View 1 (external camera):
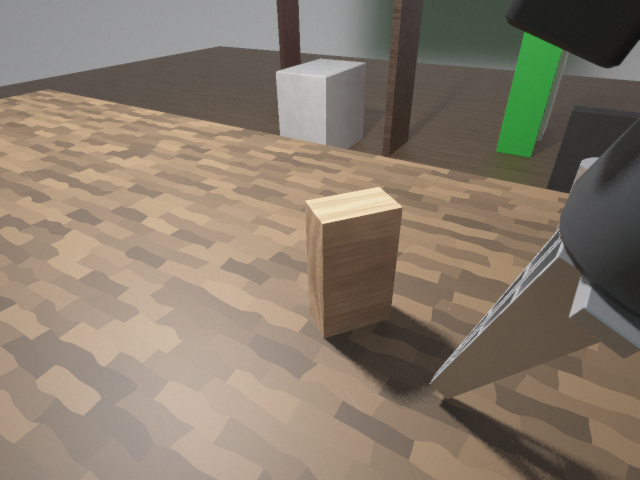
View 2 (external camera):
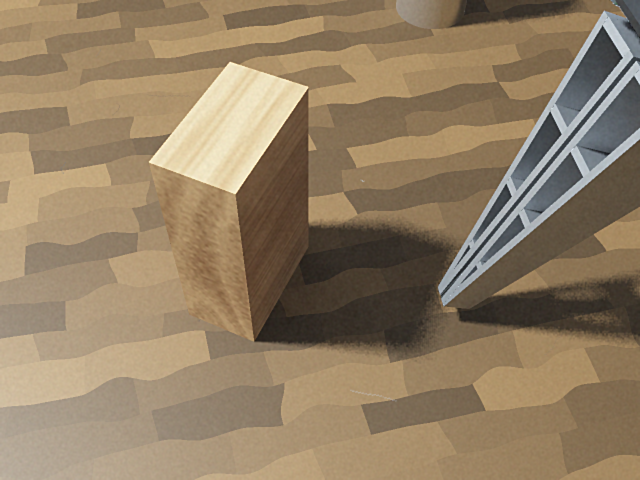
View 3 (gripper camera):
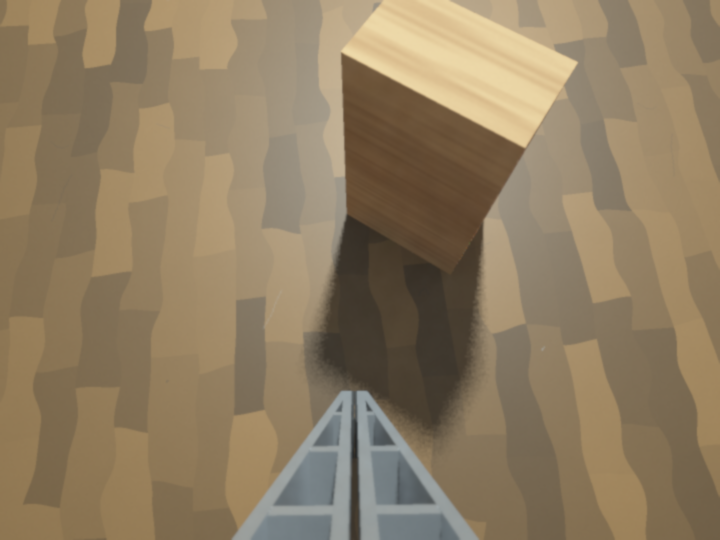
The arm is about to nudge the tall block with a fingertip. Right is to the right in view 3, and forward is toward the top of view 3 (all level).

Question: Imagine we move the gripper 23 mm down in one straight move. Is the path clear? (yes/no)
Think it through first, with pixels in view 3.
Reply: Path of the gripper's tip: [354, 408] to [354, 411]
Height above the table: 8 mm to -15 mm
After 7 mm, a finger hits the table at [344, 425].
Answer: no
